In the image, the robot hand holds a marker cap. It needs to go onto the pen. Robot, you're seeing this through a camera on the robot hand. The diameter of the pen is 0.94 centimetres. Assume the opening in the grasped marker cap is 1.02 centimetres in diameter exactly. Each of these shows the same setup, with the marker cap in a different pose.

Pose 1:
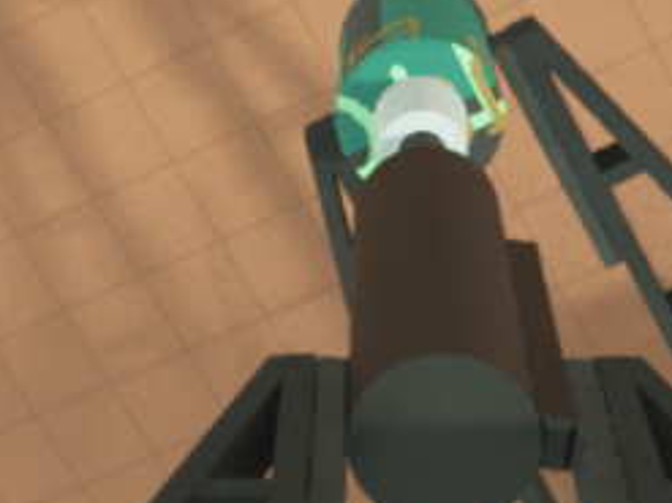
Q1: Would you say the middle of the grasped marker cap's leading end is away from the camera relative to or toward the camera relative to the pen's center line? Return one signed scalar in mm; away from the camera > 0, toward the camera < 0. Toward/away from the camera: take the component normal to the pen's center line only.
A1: 0.0
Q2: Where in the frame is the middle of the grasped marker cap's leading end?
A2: (427, 213)
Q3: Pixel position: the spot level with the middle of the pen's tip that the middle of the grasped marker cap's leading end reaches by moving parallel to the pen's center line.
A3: (424, 177)
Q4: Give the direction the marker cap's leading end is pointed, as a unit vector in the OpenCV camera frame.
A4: [0.02, -0.28, 0.96]

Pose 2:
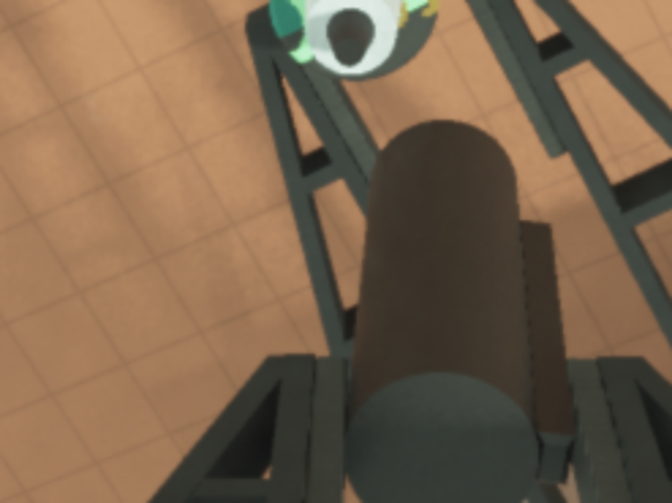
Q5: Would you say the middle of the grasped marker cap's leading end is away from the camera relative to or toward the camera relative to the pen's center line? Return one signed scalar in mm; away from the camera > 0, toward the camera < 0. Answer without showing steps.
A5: 8.5
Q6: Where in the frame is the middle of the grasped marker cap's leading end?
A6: (443, 185)
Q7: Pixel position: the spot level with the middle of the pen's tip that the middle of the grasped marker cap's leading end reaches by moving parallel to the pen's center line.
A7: (440, 141)
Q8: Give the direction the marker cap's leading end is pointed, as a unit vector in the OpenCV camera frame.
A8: [0.06, -0.37, 0.93]

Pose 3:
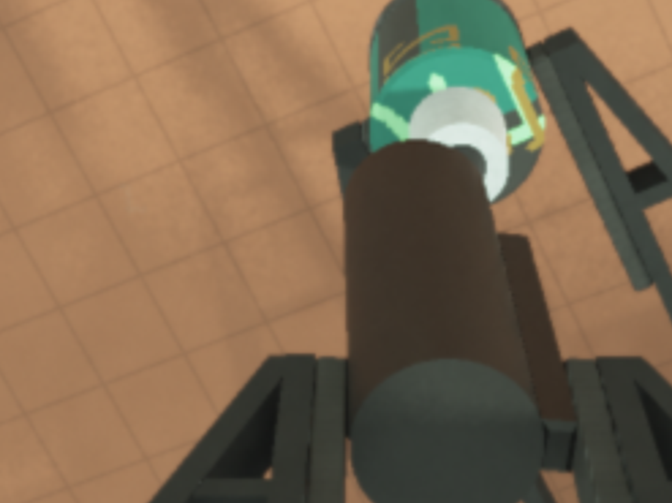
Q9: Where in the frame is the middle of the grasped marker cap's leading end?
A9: (415, 205)
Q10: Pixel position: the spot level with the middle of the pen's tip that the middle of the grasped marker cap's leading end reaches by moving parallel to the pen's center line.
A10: (415, 194)
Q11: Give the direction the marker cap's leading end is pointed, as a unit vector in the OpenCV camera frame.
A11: [-0.01, -0.31, 0.95]

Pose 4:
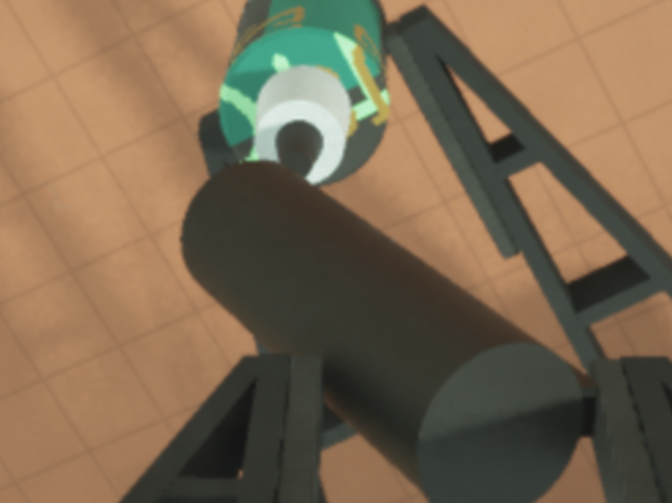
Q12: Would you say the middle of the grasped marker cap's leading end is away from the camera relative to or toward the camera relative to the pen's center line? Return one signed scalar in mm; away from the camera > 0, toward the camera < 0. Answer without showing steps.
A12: 2.1
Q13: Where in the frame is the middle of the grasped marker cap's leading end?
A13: (248, 228)
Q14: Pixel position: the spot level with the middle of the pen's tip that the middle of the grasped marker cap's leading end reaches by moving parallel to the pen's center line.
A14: (257, 181)
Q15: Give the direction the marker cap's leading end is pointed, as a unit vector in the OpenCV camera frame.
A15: [-0.44, -0.25, 0.86]

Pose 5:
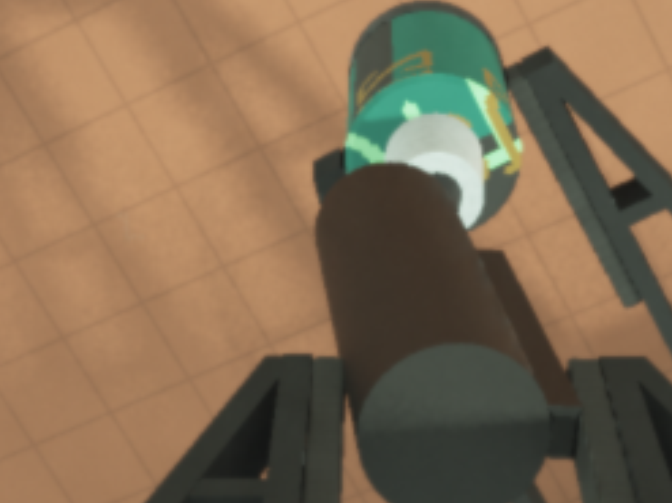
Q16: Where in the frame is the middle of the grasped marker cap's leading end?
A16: (386, 229)
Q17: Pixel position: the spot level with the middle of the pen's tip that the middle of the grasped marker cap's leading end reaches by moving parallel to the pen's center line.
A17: (386, 224)
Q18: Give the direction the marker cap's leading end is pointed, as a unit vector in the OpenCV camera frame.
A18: [-0.08, -0.24, 0.97]

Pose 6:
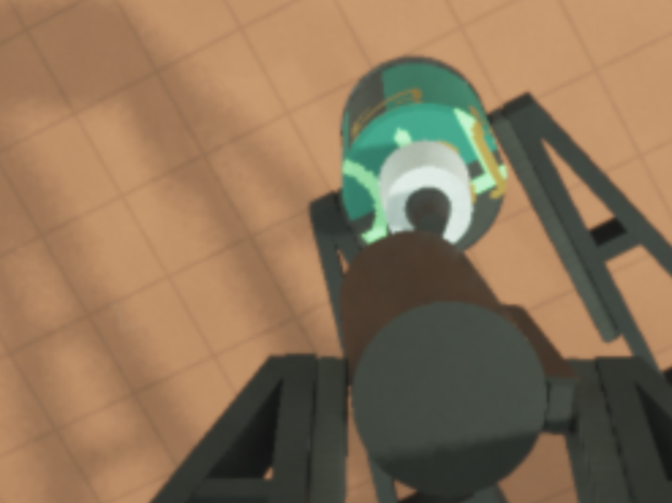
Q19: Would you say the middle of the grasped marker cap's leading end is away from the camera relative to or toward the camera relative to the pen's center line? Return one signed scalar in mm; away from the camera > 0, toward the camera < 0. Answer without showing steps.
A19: 2.9
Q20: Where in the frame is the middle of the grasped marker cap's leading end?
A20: (410, 301)
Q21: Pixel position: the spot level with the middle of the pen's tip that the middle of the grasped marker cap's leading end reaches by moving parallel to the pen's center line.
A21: (406, 260)
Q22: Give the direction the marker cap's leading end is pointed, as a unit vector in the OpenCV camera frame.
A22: [-0.02, -0.03, 1.00]

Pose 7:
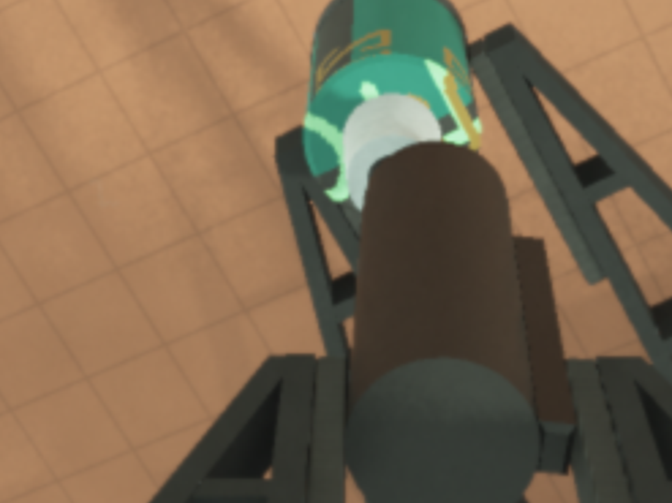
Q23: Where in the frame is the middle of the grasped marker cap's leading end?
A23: (435, 207)
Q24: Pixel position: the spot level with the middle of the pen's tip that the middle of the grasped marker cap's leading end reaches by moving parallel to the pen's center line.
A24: (435, 205)
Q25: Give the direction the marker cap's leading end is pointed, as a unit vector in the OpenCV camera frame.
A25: [0.04, -0.30, 0.95]

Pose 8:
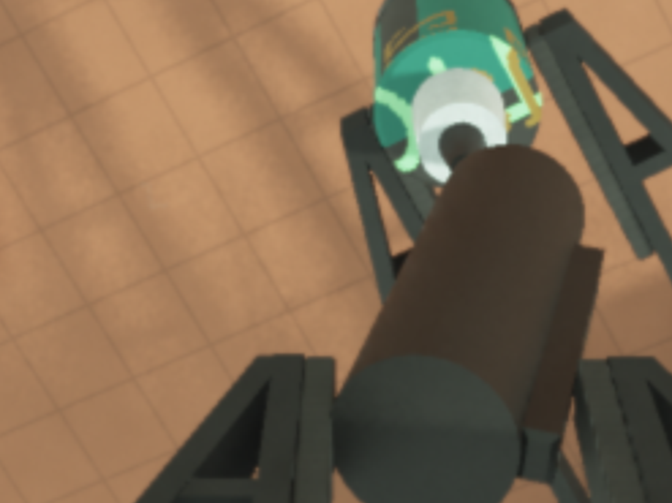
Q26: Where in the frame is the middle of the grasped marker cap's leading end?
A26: (512, 211)
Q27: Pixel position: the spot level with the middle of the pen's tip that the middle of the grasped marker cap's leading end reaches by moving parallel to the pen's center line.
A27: (503, 167)
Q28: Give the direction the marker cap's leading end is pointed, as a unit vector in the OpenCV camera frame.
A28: [0.23, -0.29, 0.93]
